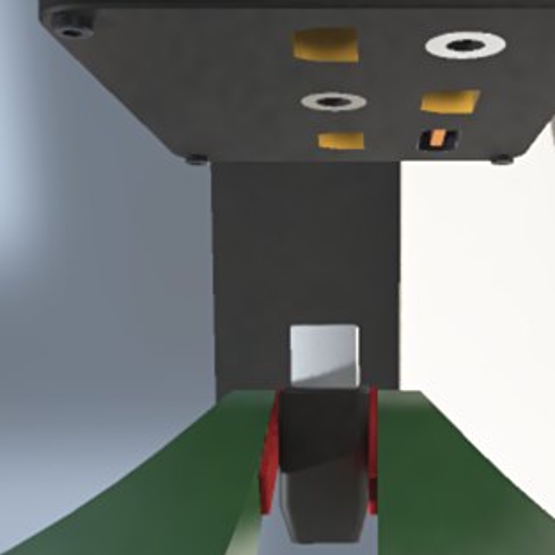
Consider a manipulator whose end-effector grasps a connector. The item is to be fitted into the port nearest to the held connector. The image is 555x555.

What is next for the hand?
It's lined up and straight, so slide it straight in.
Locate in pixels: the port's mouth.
(324, 45)
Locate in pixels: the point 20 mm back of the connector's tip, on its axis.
(326, 453)
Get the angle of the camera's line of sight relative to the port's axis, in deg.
72
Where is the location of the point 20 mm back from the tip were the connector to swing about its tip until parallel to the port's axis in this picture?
(326, 453)
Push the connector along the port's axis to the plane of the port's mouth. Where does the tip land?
(324, 45)
